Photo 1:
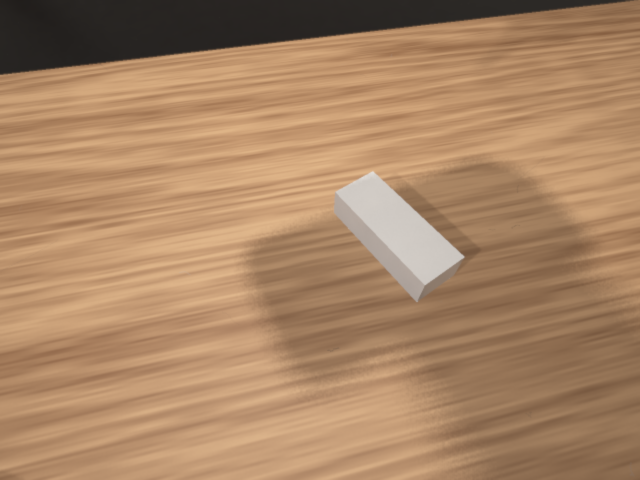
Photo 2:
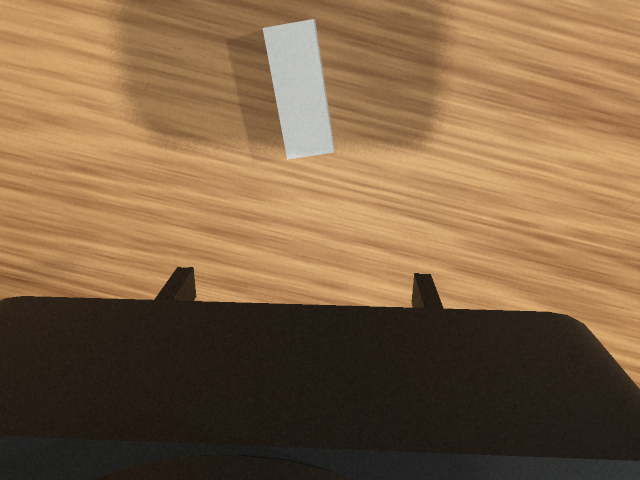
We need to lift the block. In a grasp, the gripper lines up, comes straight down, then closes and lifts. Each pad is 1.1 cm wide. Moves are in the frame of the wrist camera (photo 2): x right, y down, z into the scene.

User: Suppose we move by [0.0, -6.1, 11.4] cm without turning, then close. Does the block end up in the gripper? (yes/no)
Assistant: yes

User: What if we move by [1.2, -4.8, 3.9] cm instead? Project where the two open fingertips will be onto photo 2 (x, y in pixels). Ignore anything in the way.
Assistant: [251, 151] and [425, 155]

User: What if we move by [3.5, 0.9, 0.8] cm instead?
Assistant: [307, 307] and [515, 313]

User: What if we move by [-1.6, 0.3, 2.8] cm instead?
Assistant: [170, 283] and [354, 288]

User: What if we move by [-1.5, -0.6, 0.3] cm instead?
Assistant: [152, 261] and [364, 267]
